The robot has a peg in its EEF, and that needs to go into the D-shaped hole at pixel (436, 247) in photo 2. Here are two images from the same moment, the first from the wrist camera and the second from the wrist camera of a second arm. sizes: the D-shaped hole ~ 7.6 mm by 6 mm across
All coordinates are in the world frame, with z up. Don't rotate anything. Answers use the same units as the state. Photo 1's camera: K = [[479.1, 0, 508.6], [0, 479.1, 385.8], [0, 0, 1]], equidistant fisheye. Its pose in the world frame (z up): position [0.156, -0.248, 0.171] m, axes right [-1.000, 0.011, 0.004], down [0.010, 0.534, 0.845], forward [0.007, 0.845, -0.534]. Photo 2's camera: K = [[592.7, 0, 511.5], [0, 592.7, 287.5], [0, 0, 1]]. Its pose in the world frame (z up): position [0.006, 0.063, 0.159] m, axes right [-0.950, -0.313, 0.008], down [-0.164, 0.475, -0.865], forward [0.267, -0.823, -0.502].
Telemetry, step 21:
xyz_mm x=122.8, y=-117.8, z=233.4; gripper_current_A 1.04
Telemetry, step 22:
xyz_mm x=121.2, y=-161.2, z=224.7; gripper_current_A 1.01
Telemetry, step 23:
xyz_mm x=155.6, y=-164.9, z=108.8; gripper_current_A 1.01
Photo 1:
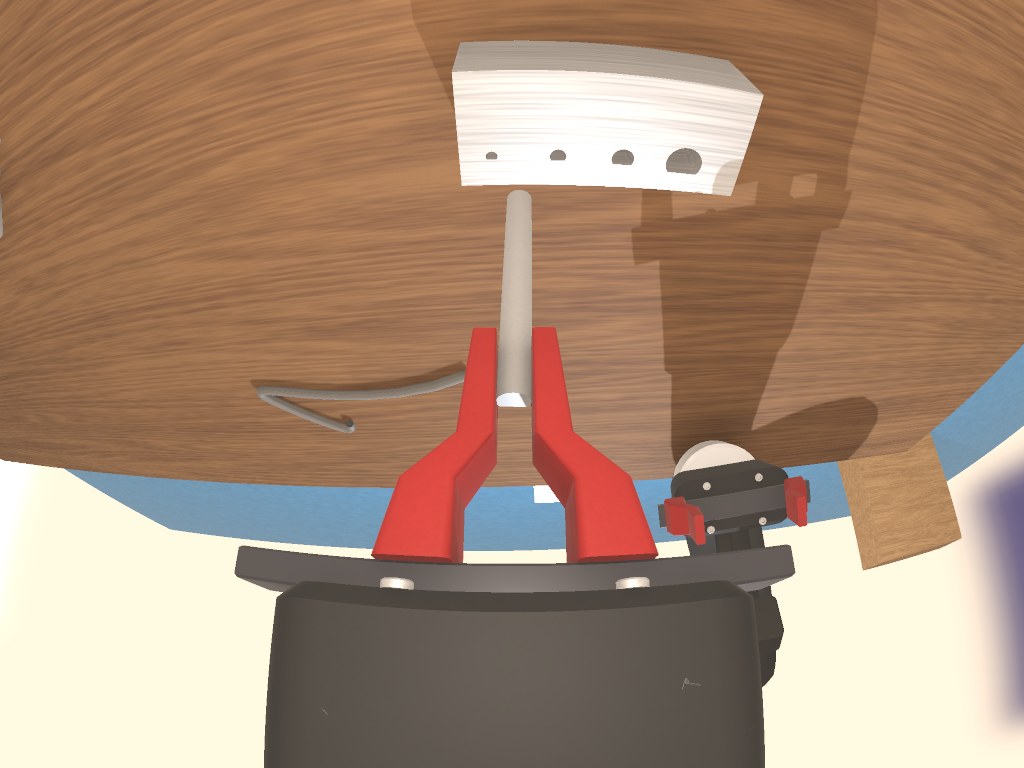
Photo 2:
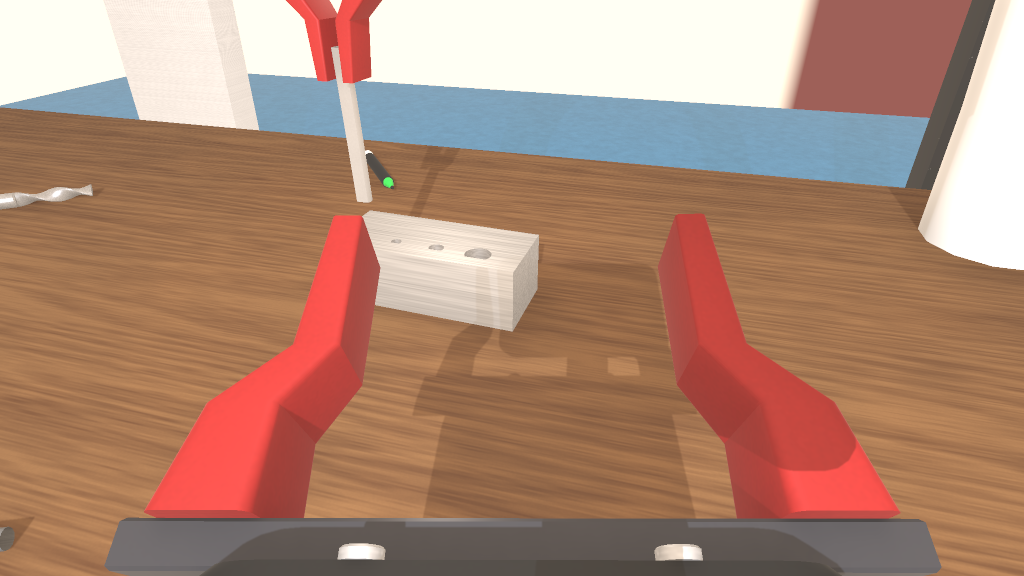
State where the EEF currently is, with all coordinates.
x=155.6, y=-164.9, z=108.8
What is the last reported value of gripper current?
1.01 A
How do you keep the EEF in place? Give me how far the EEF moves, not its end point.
x=0.0, y=0.0, z=0.0
